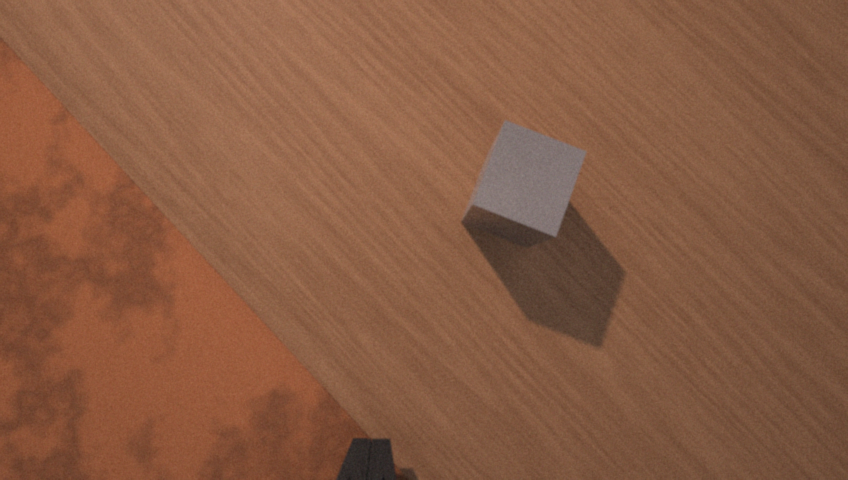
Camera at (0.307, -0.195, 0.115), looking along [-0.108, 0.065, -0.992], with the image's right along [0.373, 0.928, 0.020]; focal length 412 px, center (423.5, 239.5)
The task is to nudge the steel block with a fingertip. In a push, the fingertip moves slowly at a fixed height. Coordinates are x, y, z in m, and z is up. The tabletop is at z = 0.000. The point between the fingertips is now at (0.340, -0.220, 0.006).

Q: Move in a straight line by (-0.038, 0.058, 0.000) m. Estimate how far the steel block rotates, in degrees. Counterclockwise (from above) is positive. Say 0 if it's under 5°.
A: 23

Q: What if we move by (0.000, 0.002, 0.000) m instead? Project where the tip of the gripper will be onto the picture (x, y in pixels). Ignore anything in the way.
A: (380, 446)

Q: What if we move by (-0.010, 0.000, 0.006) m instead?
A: (354, 419)
